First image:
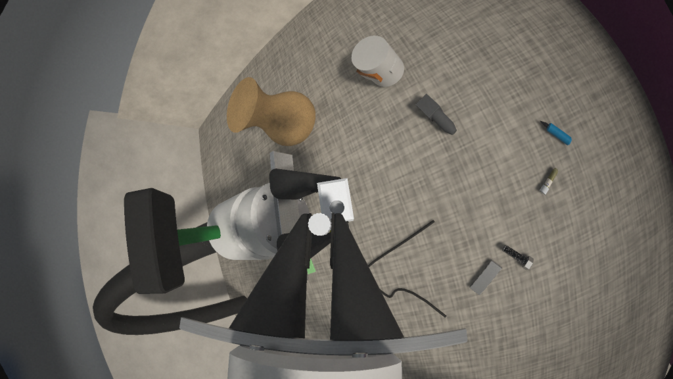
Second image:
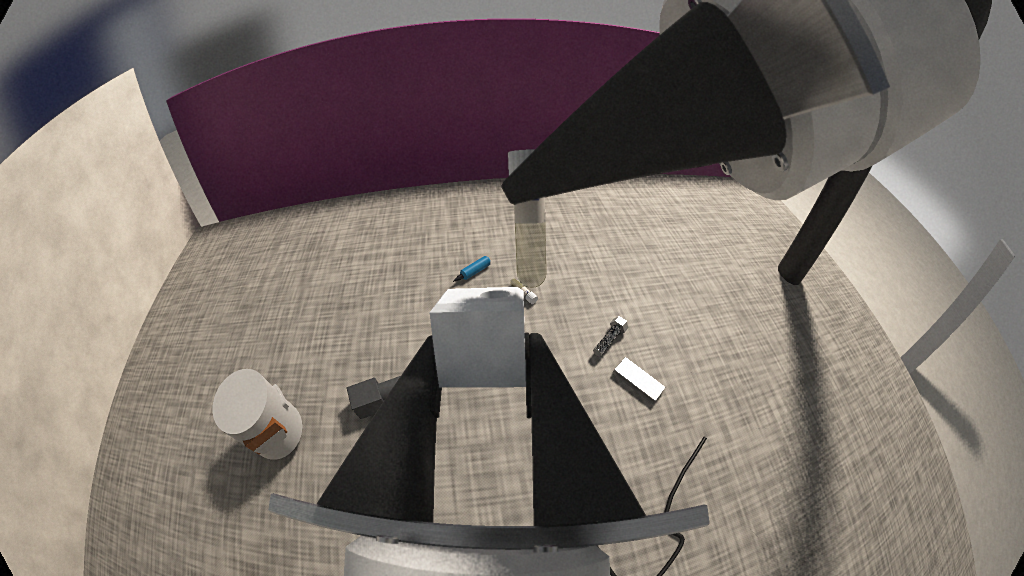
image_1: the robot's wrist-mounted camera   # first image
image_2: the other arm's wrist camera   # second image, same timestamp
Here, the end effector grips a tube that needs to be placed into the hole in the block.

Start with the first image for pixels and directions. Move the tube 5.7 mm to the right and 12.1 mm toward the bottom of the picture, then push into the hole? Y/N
No. That move goes the wrong way. Move the tube 5.7 mm to the right and 12.1 mm toward the top of the picture. Then push it straight in.
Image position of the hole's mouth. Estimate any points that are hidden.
[336, 207]
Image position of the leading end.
[327, 226]
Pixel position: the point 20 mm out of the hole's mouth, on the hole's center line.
[334, 203]
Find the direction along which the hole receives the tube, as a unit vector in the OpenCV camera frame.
[0.06, 0.18, 0.98]
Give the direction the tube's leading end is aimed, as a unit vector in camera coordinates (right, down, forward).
[0.06, 0.18, 0.98]
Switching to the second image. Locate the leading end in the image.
[532, 287]
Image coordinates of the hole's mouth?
[495, 293]
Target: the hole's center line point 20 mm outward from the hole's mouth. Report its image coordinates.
[491, 227]
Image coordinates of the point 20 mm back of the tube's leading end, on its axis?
[529, 215]
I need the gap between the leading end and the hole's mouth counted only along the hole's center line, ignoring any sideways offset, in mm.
3.7 mm
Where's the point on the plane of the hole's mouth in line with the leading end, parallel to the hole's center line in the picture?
[532, 299]
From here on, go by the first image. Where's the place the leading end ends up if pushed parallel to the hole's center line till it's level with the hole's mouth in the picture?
[327, 226]
